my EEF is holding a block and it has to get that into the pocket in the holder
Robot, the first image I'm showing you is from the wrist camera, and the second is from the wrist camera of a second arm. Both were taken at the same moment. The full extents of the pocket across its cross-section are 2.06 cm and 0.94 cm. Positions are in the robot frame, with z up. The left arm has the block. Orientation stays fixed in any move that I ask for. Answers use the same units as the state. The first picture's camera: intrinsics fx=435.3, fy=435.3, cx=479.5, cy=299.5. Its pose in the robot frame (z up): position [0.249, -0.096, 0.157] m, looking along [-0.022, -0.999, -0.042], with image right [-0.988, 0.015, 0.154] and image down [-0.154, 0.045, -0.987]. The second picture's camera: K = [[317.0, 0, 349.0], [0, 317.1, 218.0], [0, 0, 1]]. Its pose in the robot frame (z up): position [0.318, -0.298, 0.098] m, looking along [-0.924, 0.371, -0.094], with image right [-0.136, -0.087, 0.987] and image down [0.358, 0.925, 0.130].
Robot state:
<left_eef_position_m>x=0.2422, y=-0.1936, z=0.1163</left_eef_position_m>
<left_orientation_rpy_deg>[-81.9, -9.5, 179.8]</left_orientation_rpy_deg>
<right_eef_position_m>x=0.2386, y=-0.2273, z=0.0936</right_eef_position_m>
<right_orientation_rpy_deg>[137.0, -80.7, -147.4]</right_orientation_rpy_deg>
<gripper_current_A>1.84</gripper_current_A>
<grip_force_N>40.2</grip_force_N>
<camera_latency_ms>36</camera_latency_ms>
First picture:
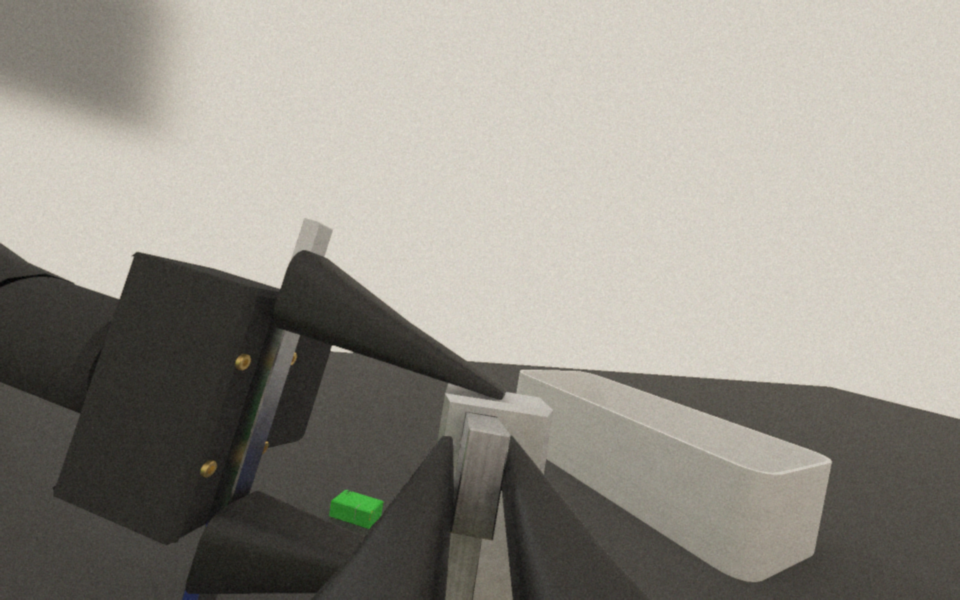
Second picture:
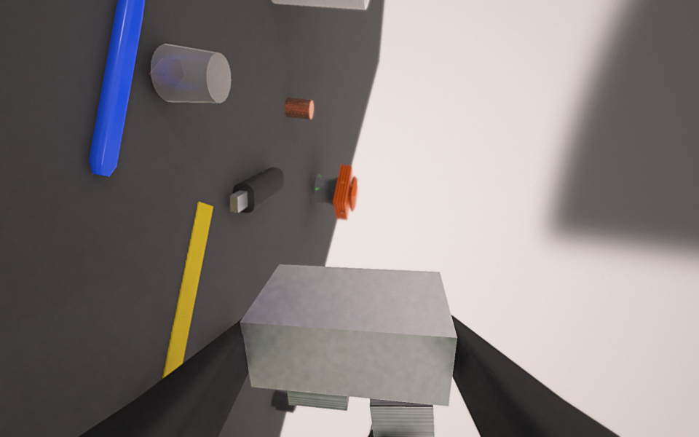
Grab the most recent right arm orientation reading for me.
[137.0, -80.7, -147.4]

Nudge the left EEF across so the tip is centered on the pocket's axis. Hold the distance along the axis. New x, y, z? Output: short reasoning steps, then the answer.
Now at x=0.2422, y=-0.1936, z=0.1163
Move by x=-0.0006, y=0.0002, z=-0.0016
x: 0.2422 - 0.0006 = 0.2416
y: -0.1936 + 0.0002 = -0.1934
z: 0.1163 - 0.0016 = 0.1147
So: x=0.2416, y=-0.1934, z=0.1147
